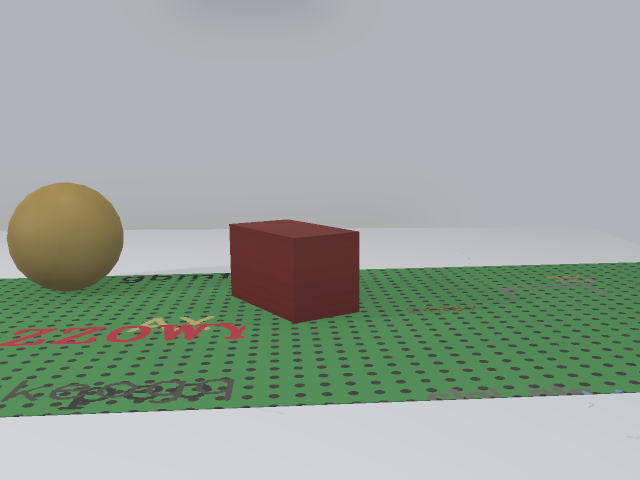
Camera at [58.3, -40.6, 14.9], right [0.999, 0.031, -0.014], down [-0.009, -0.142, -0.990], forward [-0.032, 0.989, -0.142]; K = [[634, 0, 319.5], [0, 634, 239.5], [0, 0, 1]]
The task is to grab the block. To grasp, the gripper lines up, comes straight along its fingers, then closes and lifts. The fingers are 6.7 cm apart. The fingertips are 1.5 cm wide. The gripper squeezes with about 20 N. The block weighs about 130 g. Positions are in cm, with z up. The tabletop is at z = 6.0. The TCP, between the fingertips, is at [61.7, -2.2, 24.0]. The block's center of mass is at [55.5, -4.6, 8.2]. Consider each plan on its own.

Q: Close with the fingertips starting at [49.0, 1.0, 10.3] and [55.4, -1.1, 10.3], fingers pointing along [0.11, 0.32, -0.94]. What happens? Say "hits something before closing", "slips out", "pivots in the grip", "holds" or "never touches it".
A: hits something before closing

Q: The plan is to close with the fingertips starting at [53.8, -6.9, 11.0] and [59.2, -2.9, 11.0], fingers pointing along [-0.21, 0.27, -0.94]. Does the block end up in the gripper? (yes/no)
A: no

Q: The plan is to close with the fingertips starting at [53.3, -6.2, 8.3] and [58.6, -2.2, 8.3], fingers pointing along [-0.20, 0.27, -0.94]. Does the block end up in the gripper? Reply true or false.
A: true

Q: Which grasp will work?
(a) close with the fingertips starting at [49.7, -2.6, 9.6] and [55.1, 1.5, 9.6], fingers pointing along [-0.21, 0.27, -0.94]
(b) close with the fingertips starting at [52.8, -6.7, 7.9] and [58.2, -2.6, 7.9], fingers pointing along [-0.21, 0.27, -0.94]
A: (b)

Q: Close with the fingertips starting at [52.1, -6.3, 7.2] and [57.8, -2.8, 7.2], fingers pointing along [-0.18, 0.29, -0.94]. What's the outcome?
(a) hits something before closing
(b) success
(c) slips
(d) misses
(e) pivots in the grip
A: b

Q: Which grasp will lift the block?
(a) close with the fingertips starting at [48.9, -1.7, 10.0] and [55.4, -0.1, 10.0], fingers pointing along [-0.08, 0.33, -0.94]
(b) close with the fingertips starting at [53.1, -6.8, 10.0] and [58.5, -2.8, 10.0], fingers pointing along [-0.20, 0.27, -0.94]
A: (b)

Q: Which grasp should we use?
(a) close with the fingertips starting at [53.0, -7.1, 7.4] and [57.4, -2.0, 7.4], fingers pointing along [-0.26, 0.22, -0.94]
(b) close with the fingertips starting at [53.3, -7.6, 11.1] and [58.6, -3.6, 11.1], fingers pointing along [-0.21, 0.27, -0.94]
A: (a)

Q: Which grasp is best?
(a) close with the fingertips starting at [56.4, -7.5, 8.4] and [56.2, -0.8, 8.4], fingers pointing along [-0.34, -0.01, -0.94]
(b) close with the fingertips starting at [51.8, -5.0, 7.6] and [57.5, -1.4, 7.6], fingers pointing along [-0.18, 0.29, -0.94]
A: (b)
